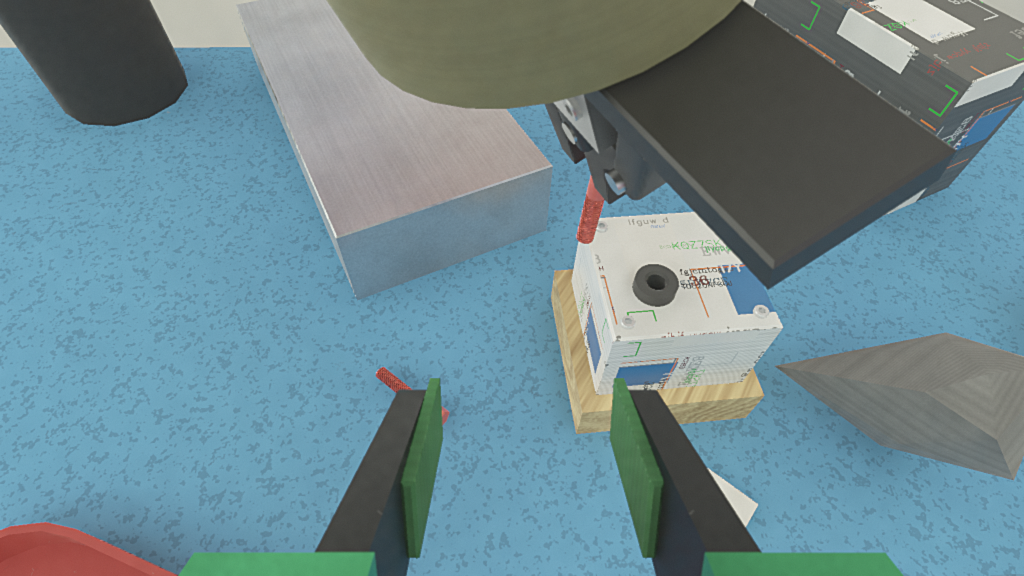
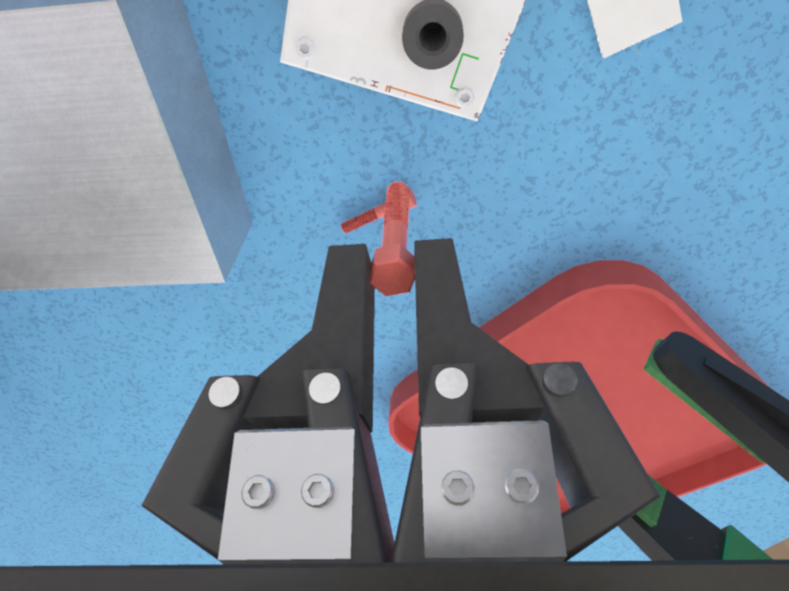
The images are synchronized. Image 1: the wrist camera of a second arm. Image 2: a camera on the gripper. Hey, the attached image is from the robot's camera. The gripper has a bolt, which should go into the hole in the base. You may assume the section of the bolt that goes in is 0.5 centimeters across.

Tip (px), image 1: (584, 237)
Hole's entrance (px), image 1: (657, 280)
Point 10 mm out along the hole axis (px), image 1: (664, 260)
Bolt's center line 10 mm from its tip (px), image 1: (591, 212)
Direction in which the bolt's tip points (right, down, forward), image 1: [-0.07, 0.60, 0.80]
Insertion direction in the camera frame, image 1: [-0.02, 0.60, 0.80]
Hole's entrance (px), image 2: (432, 38)
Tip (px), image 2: (398, 191)
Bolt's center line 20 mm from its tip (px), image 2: (394, 240)
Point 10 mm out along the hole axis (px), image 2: (432, 52)
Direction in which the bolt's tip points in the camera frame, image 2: [0.04, -0.62, 0.78]
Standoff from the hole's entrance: 23 mm
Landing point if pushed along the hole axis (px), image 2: (402, 144)
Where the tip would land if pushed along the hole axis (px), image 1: (575, 288)
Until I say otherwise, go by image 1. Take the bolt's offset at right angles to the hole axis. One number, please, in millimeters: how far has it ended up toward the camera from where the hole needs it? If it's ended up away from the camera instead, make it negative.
+12 mm
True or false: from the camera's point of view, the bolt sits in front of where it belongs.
True
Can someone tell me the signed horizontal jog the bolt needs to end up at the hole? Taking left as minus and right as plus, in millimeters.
+23 mm
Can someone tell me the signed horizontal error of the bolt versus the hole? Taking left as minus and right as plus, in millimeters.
-23 mm
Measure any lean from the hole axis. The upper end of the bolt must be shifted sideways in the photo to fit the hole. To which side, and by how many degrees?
Left, 3°
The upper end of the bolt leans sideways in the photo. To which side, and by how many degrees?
Right, 3°
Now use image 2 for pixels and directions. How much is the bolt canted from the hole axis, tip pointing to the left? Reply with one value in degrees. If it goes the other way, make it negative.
1
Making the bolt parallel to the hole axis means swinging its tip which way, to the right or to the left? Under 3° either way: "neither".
neither
